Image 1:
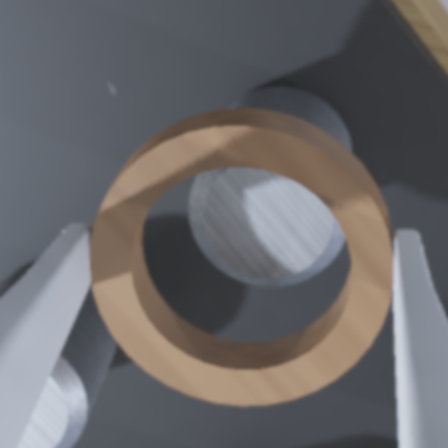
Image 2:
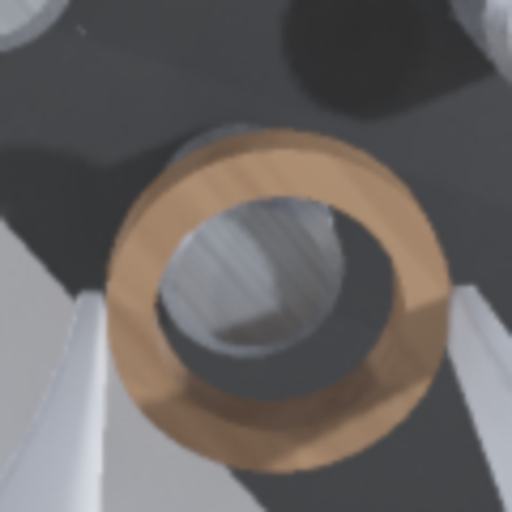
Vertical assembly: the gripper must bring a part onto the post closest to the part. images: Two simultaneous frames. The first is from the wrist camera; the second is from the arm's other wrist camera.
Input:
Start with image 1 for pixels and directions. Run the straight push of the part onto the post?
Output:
Yes. It's lined up and straight, so slide it straight on.
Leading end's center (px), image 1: (247, 247)
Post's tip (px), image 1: (268, 218)
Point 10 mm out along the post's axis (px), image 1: (261, 250)
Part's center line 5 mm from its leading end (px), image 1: (243, 265)
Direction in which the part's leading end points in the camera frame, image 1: [0.01, -0.39, 0.92]
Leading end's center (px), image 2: (274, 290)
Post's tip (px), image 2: (251, 277)
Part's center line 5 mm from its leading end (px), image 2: (278, 309)
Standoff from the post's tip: 6.6 mm
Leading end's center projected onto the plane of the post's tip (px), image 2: (269, 267)
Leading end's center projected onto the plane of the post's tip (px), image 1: (252, 226)
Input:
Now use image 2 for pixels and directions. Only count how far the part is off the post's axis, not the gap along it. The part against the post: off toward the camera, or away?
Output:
toward the camera
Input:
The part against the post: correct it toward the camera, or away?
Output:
away
